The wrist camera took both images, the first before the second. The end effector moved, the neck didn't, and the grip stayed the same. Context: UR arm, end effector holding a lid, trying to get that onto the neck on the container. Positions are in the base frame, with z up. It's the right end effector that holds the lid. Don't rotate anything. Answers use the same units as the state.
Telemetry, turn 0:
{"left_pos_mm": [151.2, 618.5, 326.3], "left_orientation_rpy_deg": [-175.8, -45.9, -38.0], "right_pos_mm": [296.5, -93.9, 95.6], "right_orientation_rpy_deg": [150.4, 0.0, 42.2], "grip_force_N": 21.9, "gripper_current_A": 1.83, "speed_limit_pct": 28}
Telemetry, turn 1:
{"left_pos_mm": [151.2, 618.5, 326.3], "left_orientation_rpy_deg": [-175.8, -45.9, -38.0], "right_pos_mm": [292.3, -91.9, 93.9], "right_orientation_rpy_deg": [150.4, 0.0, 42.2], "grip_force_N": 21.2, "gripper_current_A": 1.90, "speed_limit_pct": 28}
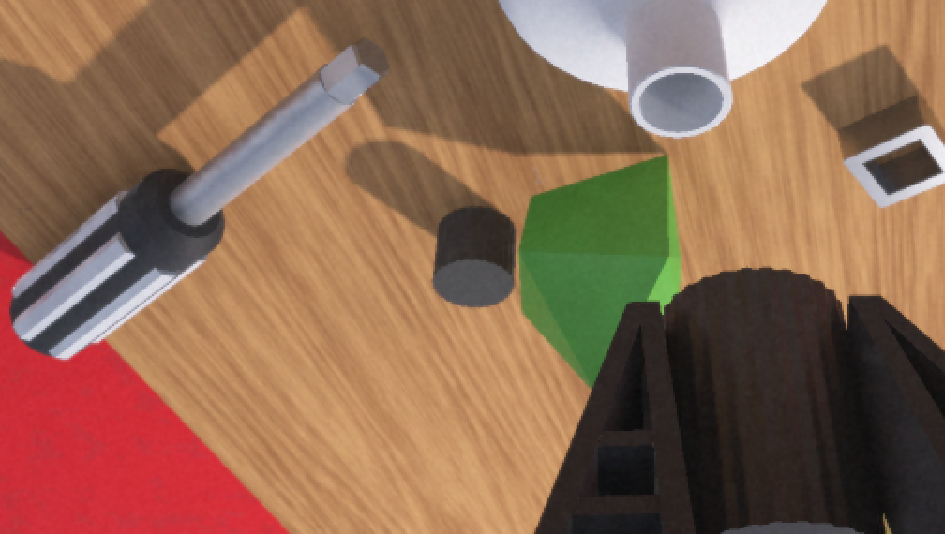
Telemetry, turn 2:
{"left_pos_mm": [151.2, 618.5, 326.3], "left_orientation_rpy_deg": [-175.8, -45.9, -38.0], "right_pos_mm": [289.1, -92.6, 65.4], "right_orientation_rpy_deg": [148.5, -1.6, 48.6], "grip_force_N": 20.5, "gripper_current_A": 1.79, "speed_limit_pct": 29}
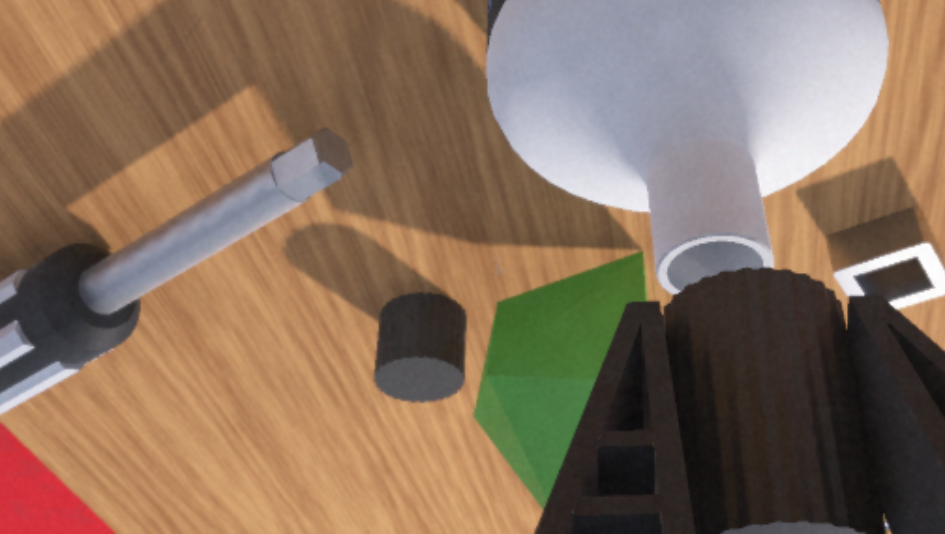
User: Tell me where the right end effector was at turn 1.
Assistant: [292.3, -91.9, 93.9]
